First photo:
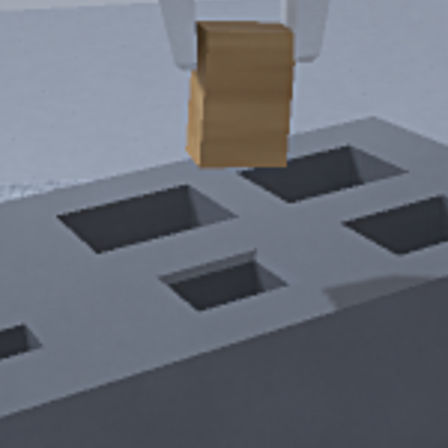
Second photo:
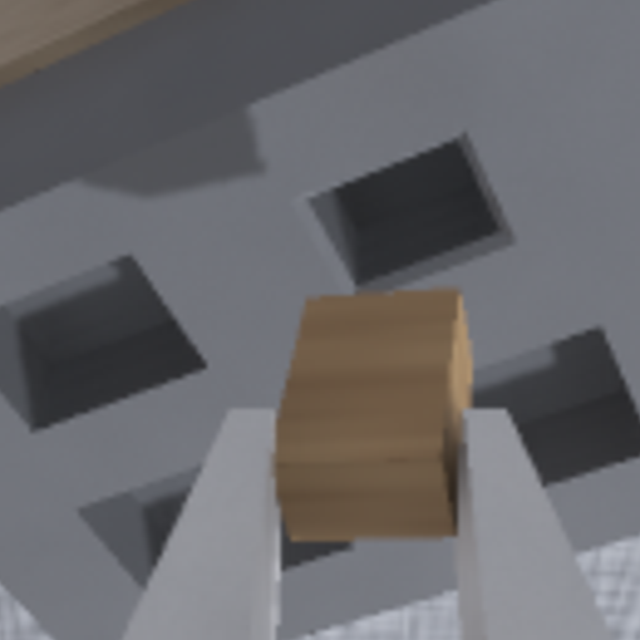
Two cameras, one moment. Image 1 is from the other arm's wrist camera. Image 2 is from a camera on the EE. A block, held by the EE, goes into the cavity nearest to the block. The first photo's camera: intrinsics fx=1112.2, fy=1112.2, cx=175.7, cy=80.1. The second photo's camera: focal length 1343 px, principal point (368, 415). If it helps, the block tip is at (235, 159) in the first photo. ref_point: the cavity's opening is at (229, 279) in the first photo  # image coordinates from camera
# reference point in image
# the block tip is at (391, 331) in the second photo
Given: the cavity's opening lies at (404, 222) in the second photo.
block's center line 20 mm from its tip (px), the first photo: (243, 52)
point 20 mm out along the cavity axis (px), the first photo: (224, 181)
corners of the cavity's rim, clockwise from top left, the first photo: (166, 278), (254, 253), (292, 280), (201, 307)
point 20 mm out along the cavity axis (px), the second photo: (408, 320)
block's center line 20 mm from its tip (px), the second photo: (368, 465)
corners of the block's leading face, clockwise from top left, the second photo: (306, 297), (460, 286), (473, 365), (326, 373)
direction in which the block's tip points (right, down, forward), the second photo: [0.12, -0.68, 0.72]
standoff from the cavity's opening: 25.2 mm
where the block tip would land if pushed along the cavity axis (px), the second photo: (388, 205)
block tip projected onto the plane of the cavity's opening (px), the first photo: (241, 283)
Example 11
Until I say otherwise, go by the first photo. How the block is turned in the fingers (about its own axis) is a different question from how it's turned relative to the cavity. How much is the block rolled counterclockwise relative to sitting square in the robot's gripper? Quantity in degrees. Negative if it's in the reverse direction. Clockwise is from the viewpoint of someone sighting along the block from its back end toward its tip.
10
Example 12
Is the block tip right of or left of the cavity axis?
right
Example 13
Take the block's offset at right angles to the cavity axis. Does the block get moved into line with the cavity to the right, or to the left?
left
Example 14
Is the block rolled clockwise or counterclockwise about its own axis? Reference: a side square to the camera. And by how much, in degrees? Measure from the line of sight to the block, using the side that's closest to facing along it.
counterclockwise, 17°
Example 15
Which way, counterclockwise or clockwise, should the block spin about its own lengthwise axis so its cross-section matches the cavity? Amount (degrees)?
counterclockwise, 15°
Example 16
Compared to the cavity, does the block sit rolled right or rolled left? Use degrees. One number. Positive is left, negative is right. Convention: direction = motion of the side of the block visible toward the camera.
15
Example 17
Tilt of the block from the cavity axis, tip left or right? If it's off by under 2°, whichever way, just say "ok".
left
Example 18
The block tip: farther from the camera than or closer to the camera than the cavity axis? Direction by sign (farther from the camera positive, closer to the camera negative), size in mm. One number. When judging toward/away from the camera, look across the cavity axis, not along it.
-2.2
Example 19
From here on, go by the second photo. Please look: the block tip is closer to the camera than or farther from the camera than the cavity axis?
closer
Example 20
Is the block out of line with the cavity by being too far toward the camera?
Yes
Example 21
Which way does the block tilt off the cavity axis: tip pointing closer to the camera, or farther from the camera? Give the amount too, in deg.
closer, 2°
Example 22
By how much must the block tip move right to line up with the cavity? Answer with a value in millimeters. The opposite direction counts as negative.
2.0
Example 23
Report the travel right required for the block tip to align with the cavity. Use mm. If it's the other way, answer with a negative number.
2.0
